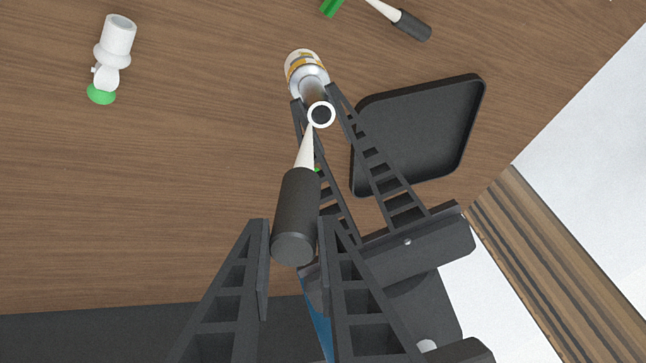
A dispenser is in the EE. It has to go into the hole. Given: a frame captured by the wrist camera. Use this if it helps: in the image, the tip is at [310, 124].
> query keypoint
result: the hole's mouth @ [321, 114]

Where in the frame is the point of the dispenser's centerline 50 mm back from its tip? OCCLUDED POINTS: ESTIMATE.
[302, 179]
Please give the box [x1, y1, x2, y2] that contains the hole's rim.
[311, 104, 331, 124]
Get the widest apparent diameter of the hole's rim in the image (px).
21 px
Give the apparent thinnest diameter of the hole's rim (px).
20 px
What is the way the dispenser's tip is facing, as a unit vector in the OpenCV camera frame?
[0.04, -0.57, 0.82]
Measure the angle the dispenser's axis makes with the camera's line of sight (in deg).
27°
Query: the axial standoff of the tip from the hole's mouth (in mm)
11.5 mm
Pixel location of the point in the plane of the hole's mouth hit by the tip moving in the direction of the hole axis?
[307, 117]
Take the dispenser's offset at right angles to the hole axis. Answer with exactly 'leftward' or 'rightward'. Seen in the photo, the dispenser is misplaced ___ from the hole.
leftward
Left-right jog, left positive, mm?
-7.4 mm
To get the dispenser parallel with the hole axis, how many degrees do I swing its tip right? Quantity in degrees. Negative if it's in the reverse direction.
-11
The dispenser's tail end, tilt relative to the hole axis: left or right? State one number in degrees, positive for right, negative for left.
-11
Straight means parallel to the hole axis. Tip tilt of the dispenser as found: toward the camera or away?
As found, the tip is tilted 3° toward the camera.
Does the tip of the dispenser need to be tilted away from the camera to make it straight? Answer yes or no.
yes
